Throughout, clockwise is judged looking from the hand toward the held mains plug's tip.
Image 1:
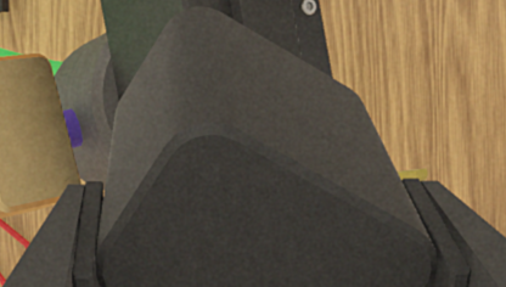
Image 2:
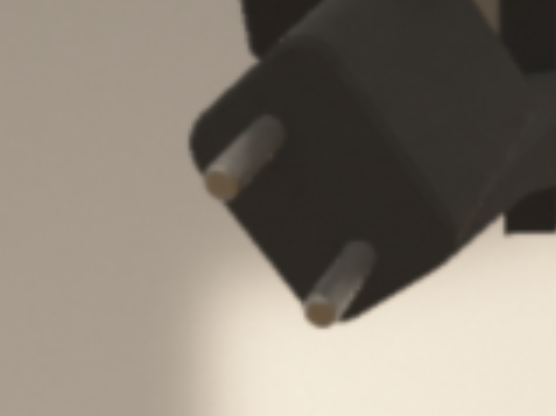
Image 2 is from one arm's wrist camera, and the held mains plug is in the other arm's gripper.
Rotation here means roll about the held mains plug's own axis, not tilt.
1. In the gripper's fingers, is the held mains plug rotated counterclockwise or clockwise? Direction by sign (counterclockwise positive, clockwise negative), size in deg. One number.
-31.0
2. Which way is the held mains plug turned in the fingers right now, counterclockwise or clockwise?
clockwise
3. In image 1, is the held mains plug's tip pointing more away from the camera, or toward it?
away
